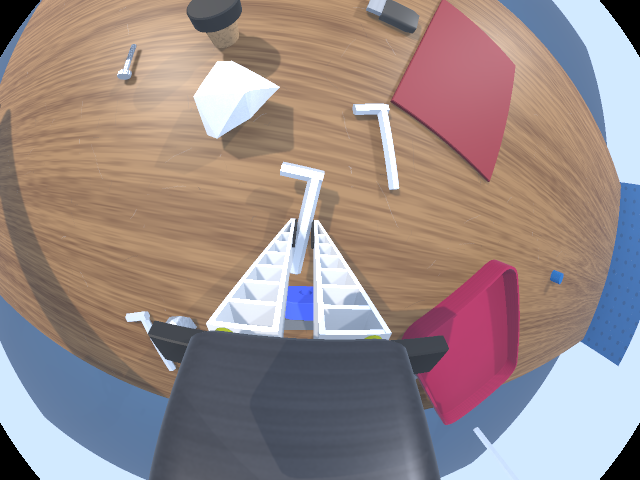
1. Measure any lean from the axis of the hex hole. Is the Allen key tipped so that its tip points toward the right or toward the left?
Its tip points toward the left.

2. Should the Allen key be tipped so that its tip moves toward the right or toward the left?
Its tip should move toward the right.

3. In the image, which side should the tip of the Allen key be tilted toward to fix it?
Right

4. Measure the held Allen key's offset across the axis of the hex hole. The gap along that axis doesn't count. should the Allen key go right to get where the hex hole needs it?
yes

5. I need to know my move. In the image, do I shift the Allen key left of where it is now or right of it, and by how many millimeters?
Right of it, 7.6 mm

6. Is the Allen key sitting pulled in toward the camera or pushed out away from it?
Pulled in toward the camera, 4.4 mm.

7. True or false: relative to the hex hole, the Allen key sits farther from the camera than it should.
False

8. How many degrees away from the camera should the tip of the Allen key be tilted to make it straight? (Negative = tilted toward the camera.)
4°

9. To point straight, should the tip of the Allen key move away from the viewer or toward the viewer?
away

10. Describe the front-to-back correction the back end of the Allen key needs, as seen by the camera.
Leaning toward the camera
